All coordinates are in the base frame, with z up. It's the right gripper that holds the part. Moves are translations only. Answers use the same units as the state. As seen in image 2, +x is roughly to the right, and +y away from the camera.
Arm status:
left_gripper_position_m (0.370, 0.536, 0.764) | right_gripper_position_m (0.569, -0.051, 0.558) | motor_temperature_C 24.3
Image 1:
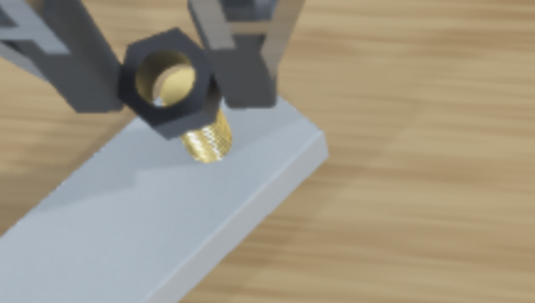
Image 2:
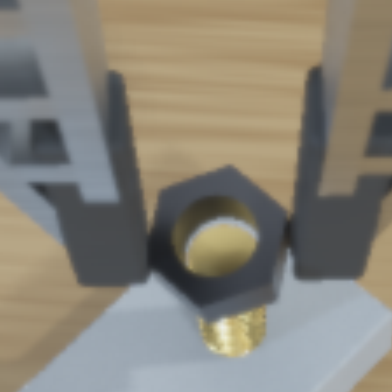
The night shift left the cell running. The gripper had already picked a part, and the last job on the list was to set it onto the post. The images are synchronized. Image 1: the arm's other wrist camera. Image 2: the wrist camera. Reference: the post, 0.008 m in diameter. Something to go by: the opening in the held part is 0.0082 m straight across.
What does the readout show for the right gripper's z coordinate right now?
0.558

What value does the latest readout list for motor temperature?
24.3 C
